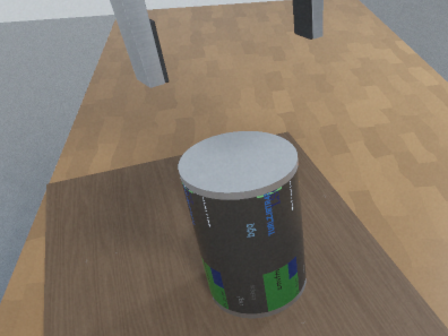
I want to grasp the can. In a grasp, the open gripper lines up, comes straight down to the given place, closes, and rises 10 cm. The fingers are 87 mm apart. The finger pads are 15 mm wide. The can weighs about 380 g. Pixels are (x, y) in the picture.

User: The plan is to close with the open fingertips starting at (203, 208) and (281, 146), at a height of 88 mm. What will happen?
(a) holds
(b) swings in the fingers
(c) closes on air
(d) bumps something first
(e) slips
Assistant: d
